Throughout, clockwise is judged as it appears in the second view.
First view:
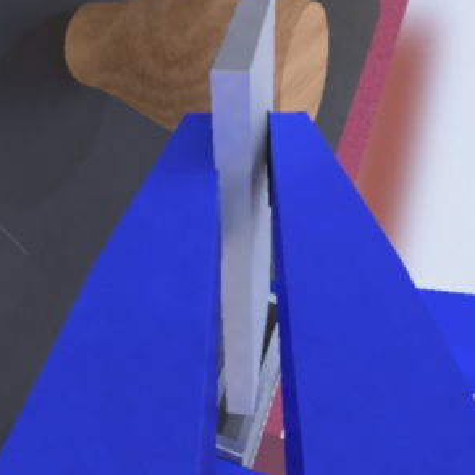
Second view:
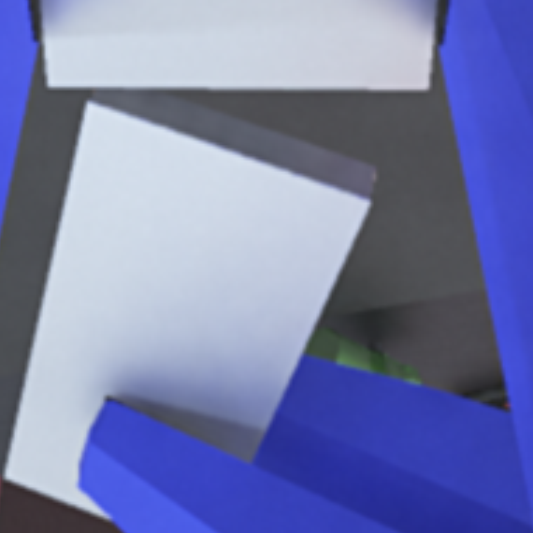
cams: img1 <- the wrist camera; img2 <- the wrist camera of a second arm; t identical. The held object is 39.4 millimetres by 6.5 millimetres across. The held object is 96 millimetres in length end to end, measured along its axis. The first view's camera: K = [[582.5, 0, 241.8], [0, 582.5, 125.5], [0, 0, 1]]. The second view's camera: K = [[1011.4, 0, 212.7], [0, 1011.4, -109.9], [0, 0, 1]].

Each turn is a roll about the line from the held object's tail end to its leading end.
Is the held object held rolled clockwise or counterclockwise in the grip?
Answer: Counterclockwise
